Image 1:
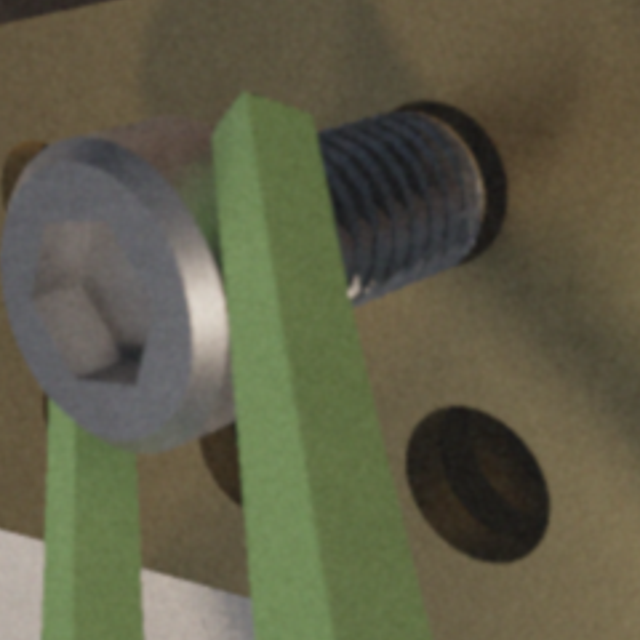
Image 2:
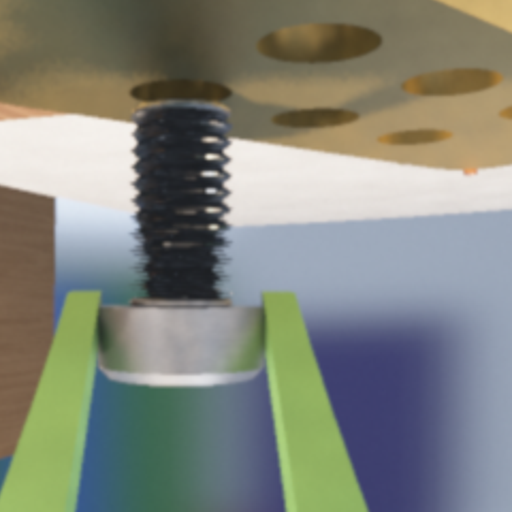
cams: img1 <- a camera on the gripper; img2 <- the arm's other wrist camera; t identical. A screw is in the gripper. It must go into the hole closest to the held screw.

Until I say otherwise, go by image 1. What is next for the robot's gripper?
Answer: It's lined up and straight, so push it straight in.
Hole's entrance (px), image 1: (431, 184)
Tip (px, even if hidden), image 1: (414, 191)
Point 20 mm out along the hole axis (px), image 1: (324, 221)
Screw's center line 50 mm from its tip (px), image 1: (99, 299)
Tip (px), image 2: (181, 109)
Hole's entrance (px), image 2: (180, 93)
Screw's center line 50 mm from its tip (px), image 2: (181, 370)
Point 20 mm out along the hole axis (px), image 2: (180, 195)
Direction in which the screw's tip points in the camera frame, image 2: [0.00, -0.97, 0.24]
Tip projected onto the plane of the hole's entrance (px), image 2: (181, 93)
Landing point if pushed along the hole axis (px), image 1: (431, 185)
